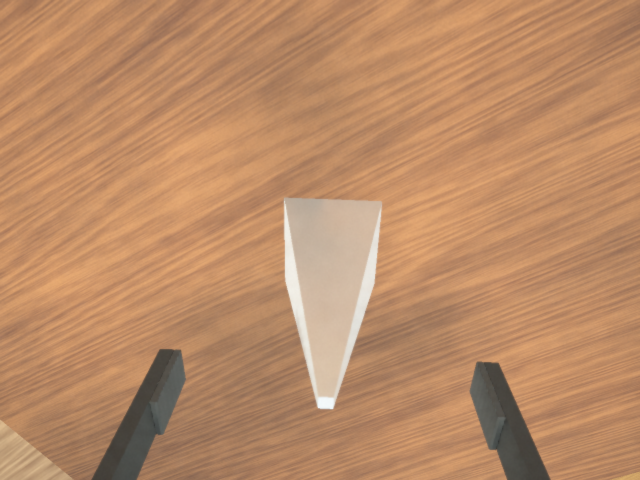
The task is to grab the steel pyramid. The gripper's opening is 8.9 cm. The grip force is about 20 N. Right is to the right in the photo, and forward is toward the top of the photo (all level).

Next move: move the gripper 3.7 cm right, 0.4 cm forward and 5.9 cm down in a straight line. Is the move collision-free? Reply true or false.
false
